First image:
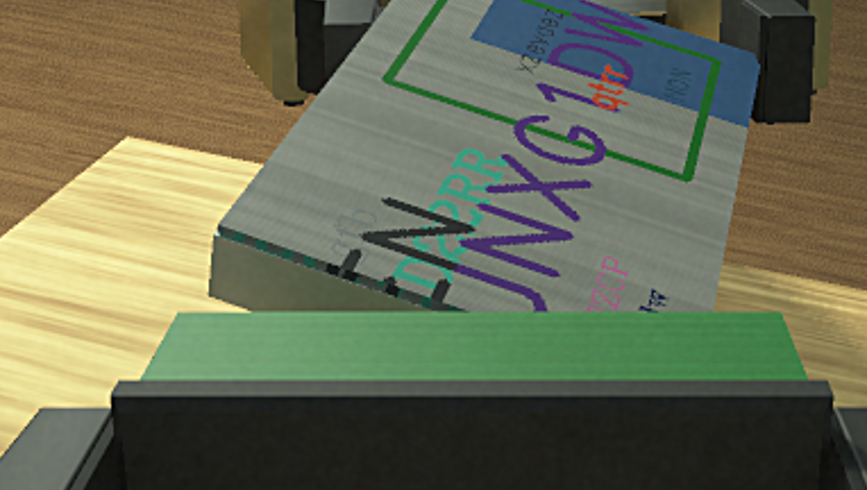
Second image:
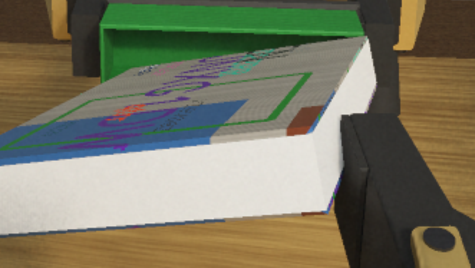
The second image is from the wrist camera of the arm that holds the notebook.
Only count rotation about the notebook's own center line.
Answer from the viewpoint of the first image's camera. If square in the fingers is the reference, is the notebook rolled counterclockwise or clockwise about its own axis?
clockwise
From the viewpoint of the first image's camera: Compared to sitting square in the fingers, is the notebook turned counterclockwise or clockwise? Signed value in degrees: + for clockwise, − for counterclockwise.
10.9
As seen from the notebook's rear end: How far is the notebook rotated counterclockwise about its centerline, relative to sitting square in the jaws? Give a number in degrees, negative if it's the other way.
10.9
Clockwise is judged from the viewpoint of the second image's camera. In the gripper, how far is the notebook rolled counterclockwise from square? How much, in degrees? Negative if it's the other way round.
10.9
